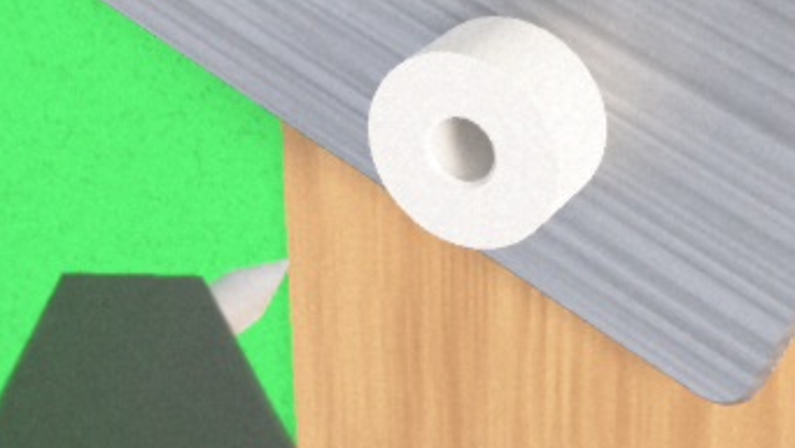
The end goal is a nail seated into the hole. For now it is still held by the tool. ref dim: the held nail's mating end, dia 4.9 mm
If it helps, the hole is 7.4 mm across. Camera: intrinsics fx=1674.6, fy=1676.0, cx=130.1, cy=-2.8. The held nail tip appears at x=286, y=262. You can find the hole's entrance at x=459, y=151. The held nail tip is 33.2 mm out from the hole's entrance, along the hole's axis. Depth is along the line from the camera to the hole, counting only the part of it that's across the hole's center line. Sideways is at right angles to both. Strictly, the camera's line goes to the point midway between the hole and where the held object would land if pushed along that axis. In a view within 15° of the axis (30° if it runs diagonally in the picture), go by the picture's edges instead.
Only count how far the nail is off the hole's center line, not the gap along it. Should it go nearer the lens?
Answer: No
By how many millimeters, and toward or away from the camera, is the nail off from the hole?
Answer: 1.9 mm toward the camera.
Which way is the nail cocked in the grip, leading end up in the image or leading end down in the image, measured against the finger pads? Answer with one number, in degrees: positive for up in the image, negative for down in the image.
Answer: 0
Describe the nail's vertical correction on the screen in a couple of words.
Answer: Move it down
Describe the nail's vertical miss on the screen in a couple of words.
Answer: Too far up
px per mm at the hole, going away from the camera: 7.7
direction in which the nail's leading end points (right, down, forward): [0.60, -0.27, 0.75]
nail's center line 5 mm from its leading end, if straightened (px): x=255, y=286
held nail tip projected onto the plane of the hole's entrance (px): x=459, y=128
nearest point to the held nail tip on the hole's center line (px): x=287, y=288
